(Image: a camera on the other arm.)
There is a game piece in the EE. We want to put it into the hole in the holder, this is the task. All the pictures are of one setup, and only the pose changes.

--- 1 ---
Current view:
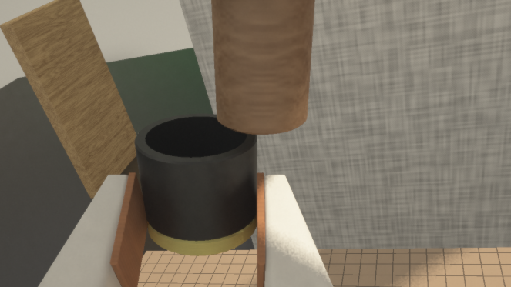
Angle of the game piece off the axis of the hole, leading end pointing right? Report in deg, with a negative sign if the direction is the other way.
0.0
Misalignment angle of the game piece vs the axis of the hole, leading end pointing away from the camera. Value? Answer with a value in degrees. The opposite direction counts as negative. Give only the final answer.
0.0
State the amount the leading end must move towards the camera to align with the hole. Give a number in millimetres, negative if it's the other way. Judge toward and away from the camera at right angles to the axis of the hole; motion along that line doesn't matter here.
+4
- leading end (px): (261, 117)

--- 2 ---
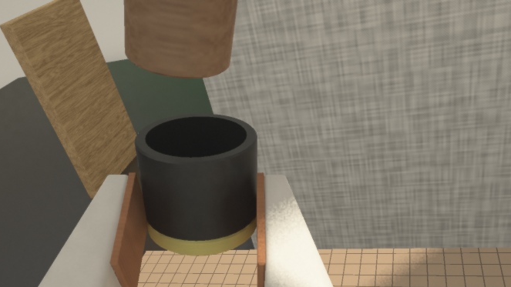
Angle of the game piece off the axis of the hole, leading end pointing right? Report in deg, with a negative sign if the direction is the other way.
-8.1
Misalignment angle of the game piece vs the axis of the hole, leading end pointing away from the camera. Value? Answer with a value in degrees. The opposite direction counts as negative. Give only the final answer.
+5.9
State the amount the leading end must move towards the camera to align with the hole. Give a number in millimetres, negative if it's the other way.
-1
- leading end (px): (178, 58)

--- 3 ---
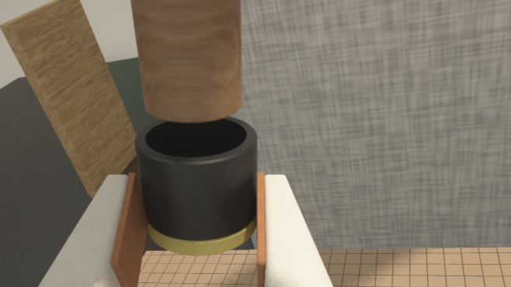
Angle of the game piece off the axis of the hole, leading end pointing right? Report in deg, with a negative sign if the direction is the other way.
0.0
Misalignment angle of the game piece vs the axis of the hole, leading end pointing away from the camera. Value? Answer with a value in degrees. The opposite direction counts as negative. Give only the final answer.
0.0
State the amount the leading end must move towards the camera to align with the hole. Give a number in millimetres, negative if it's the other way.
0
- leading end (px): (194, 105)

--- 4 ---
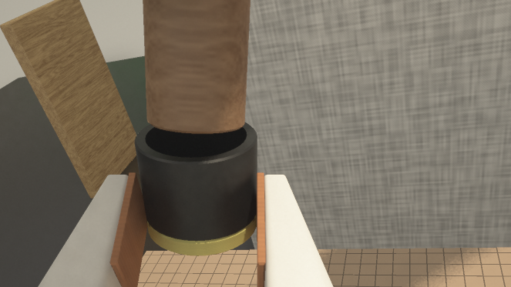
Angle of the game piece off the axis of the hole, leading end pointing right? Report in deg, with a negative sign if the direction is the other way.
-4.5
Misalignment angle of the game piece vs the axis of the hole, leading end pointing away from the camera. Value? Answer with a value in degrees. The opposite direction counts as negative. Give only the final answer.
-10.1
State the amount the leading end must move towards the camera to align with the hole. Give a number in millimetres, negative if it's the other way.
-2
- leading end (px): (196, 123)

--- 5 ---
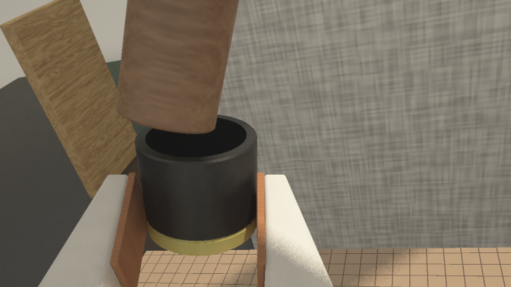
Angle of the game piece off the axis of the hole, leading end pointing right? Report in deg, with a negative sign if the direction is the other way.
-14.3
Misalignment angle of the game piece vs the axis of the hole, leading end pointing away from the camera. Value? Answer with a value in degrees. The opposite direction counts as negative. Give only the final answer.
-9.6
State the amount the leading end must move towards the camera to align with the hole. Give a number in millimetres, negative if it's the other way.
-2
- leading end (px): (166, 119)

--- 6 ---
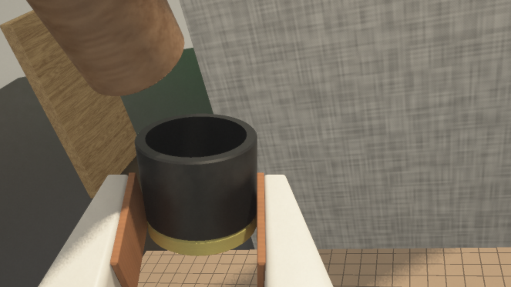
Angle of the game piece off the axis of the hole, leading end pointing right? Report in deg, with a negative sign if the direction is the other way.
+19.1
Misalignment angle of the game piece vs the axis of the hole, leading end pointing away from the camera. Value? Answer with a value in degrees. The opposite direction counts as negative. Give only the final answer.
+21.7
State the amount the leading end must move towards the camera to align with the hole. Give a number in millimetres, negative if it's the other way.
-2
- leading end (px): (135, 58)
